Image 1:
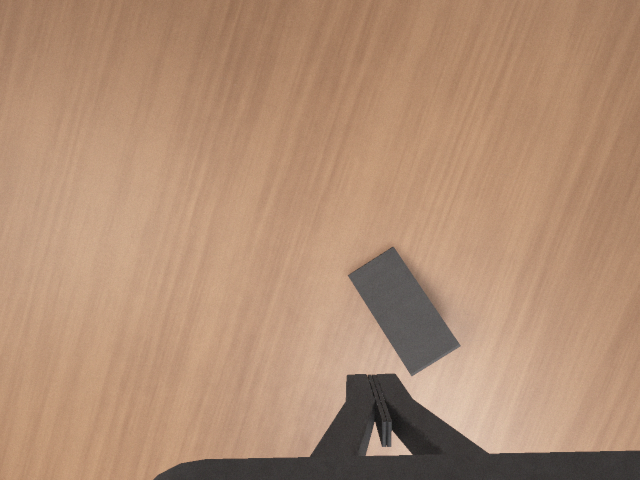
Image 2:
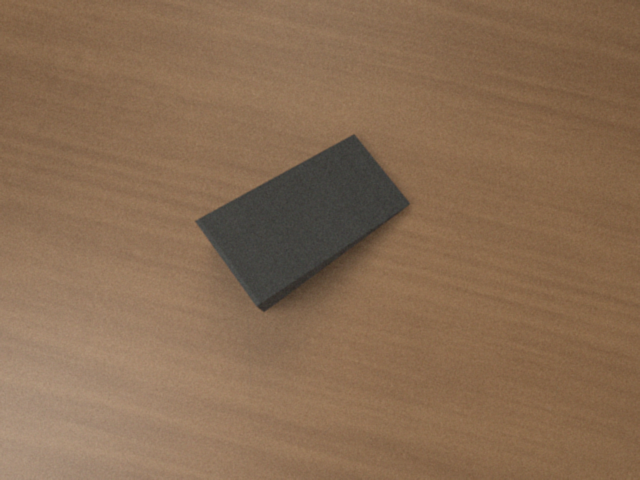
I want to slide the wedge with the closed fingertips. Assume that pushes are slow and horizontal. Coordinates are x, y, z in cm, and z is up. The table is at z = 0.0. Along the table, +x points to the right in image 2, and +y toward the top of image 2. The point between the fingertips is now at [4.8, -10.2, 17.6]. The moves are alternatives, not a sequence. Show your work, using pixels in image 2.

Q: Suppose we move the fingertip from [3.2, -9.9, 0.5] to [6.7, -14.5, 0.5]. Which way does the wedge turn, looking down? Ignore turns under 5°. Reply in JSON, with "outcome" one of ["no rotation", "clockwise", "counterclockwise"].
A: Center of mass: [289, 230]
Path: [297, 118] to [367, 207]
Looking along the push, its line passes 3.8 cm left of the center of mass.
Pushing on the left turns it clockwise.
Answer: {"outcome": "clockwise"}

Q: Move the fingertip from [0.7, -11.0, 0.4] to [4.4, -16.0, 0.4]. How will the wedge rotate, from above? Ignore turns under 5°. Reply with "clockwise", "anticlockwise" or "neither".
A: Center of mass: [289, 230]
Path: [245, 140] to [321, 239]
Looking along the push, its line passes 1.0 cm left of the center of mass.
Pushing on the left turns it clockwise.
Answer: clockwise
